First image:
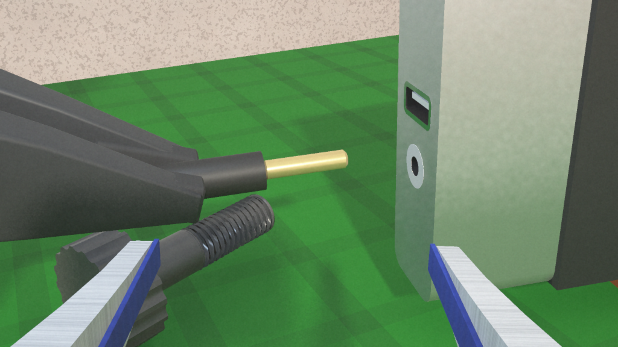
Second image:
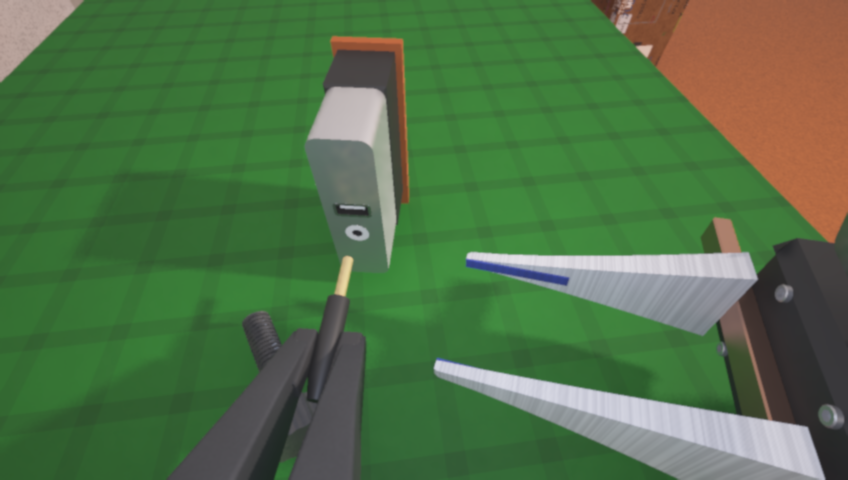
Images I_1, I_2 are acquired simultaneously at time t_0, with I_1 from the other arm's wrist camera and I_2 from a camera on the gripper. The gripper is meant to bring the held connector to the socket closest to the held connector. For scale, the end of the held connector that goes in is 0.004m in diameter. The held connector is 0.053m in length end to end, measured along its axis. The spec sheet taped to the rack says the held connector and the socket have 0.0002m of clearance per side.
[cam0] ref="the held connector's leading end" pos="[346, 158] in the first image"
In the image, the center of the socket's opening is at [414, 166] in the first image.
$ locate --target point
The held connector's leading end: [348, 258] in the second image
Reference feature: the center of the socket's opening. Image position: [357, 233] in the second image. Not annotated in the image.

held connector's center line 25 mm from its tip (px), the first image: [229, 175]
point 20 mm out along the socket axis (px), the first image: [327, 177]
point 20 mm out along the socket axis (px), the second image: [348, 273]
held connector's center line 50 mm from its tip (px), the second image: [317, 392]
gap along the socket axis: 15.6 mm
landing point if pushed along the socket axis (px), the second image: [355, 227]
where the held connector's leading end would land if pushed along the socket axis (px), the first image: [415, 149]
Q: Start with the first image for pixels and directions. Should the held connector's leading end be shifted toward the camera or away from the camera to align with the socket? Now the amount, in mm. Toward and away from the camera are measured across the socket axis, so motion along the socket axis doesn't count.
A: away, 1.4 mm
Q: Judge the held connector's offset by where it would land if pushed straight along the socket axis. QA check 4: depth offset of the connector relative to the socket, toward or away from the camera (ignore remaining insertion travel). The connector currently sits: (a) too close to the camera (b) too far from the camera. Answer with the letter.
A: a
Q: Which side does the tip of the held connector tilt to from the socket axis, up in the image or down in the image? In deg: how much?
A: up, 1.0 deg
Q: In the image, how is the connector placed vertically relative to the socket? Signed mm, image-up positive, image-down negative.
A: +3.5 mm
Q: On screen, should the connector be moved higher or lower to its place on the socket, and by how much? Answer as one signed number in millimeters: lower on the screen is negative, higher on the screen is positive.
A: -3.5 mm
